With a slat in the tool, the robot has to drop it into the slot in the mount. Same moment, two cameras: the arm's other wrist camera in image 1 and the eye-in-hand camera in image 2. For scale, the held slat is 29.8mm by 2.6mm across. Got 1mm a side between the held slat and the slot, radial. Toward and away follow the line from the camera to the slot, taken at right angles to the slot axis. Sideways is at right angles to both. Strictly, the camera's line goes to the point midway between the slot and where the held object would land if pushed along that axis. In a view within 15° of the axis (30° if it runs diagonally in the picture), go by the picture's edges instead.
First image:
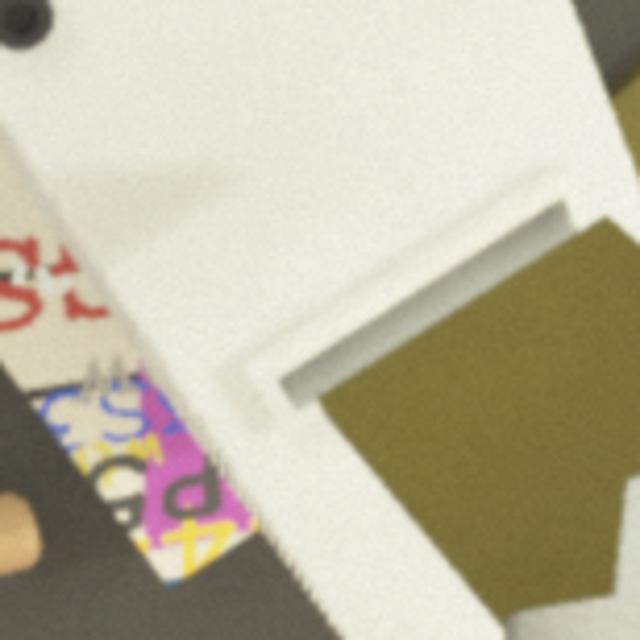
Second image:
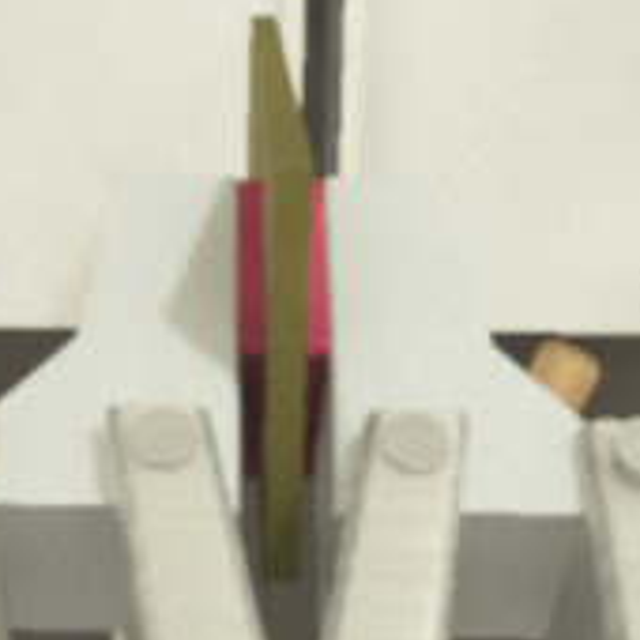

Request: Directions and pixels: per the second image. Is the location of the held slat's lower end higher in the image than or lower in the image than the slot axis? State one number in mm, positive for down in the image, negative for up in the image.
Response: 0

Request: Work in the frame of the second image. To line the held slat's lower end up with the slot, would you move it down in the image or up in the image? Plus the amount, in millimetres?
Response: 0 mm

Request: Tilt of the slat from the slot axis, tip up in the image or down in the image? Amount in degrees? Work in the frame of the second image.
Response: 0°
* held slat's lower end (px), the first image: [467, 314]
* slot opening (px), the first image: [430, 304]
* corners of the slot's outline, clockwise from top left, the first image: [275, 379], [563, 195], [578, 232], [296, 413]
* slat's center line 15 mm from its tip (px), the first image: [550, 397]
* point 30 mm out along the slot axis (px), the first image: [588, 465]
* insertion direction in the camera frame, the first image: [-0.52, -0.54, 0.66]
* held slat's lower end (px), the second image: [258, 159]
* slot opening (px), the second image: [321, 131]
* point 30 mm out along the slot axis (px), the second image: [340, 197]
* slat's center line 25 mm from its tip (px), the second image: [266, 220]
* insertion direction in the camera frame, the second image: [0.01, -0.27, 0.96]
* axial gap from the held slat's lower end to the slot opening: 13 mm
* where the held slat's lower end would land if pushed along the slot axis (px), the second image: [255, 132]
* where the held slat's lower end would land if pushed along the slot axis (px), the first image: [400, 247]
